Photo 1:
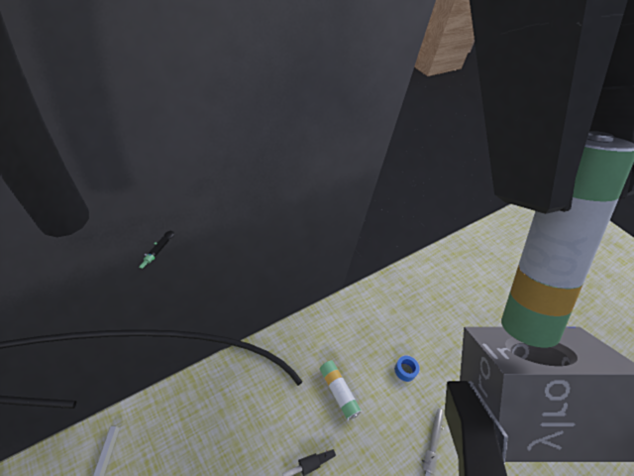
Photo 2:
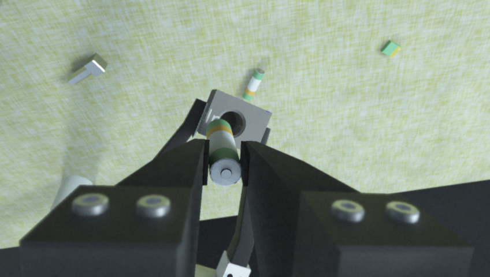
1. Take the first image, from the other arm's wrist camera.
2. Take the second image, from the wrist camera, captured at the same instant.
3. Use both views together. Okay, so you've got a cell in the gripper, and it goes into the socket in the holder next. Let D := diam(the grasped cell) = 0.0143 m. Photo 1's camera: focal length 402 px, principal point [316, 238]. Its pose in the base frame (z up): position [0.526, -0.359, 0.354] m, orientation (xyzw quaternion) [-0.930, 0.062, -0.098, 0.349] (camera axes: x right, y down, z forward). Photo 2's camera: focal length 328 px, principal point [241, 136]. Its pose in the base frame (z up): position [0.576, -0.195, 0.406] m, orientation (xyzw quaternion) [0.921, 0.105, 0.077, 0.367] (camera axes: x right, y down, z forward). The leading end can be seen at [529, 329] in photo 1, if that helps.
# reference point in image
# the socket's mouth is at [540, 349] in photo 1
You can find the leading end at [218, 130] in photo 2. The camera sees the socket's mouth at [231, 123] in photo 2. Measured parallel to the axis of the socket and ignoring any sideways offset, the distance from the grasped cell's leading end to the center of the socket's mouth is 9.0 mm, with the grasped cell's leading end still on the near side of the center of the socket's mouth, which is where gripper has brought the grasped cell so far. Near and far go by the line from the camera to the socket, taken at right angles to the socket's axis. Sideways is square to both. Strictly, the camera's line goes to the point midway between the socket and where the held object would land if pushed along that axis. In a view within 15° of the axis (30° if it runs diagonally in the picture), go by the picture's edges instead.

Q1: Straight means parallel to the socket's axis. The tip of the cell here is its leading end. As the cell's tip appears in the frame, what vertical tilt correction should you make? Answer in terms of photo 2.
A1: Tip tilted down
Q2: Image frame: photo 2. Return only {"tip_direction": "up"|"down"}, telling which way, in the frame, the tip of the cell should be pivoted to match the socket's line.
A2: {"tip_direction": "down"}
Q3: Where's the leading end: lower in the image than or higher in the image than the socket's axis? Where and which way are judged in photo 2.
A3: lower
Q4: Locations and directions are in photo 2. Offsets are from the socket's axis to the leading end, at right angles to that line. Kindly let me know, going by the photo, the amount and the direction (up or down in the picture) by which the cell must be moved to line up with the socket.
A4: Up, 2.9 mm
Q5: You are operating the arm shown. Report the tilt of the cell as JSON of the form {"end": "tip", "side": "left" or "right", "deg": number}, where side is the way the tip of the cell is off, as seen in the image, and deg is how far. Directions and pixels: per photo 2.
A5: {"end": "tip", "side": "right", "deg": 4}
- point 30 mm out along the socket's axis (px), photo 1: [552, 246]
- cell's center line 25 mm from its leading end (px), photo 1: [559, 246]
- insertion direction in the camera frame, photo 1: [0.00, 0.98, 0.20]
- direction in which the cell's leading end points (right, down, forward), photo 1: [-0.04, 0.89, 0.46]
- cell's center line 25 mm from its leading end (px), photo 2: [221, 148]
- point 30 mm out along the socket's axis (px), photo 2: [241, 128]
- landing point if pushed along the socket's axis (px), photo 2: [216, 128]
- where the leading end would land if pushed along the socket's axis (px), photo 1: [526, 360]
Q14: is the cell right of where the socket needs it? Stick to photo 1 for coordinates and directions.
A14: no
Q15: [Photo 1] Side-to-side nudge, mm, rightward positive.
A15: 3.0 mm
